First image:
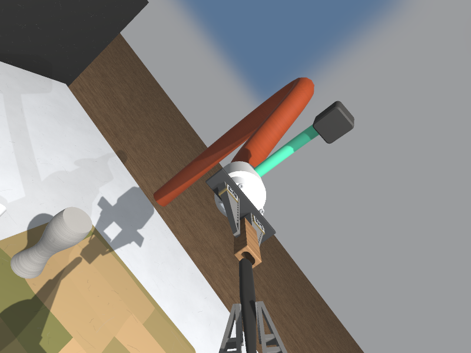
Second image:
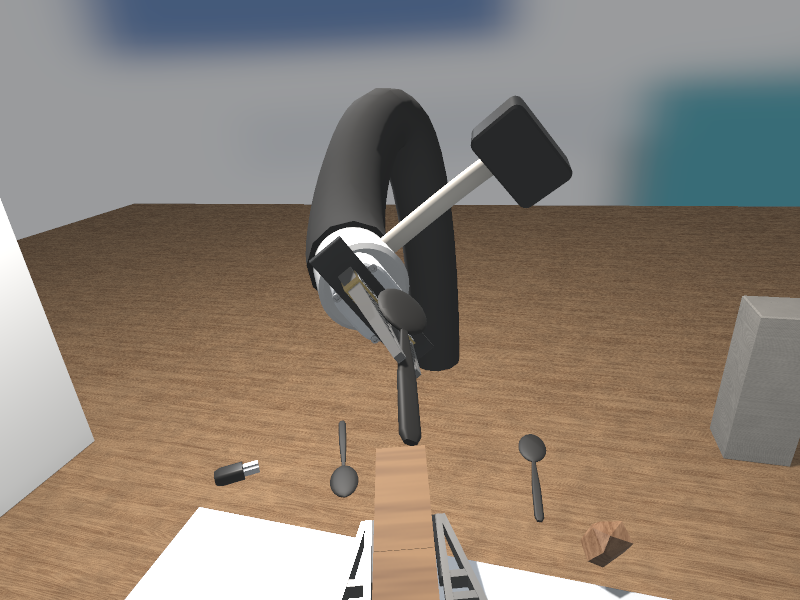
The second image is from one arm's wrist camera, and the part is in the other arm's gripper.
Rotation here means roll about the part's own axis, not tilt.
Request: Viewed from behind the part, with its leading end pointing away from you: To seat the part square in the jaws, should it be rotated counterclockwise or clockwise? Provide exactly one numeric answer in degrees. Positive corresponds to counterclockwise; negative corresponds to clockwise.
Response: 26.1
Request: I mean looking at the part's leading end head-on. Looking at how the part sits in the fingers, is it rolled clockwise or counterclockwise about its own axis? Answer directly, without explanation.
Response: counterclockwise
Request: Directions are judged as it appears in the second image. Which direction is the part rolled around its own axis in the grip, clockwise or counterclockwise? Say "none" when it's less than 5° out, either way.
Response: counterclockwise
